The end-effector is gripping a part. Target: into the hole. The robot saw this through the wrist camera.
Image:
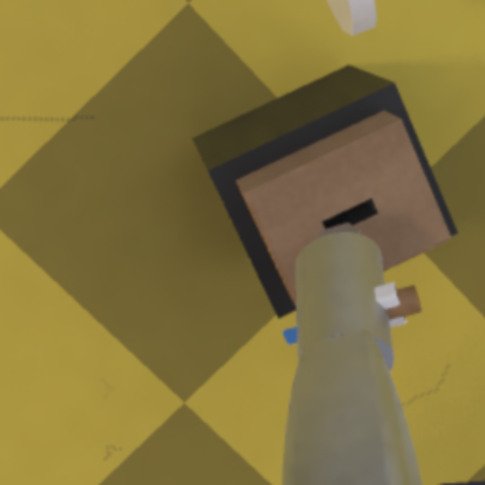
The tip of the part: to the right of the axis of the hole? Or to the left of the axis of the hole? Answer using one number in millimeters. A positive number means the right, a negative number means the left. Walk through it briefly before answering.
Tip at (335, 229), hole at (350, 217)
Gap along the axis ≈ 1.6 mm
Pushed straight in, it lands at (332, 225)
Its miss has a component of 17.4 px to the left
Scale that way ≈ 10.55 px/mm
Offset = 17.4 / 10.55 = 1.6 mm
Answer: -1.6
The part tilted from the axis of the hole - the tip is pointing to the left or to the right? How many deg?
7 degrees right
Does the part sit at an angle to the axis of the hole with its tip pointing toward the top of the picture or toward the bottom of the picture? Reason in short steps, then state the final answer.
Tip at (335, 229)
30 mm back along its center line: (352, 458)
If it were straight, that would be at (409, 313)
The difference has a component of 154.3 px toward the bottom of the picture
At about 13.36 px/mm, that's 154.3 / 13.36 = 11.5 mm
Its tail end leans asin(11.5 / 30) = 23° that way, so its tip points toward the top of the picture
Answer: up
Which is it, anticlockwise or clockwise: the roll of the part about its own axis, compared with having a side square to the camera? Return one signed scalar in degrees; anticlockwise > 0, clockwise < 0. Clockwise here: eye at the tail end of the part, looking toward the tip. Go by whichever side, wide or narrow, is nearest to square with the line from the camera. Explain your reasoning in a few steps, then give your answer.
Across its tip, its midline runs from (322, 232) to (348, 225)
Square to the camera, that would run from (322, 230) to (349, 227)
So it's rolled about 14° anticlockwise
Answer: 14
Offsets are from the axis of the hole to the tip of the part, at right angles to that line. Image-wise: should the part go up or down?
Up
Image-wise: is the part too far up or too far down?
Too far down
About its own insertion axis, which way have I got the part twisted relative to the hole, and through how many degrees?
Clockwise, through 4 degrees.
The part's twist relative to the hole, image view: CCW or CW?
CW
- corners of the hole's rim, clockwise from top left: (322, 221), (371, 198), (377, 213), (329, 236)
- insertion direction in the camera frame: [-0.15, -0.24, 0.96]
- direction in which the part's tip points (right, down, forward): [-0.03, -0.59, 0.80]
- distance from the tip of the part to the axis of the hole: 1.8 mm
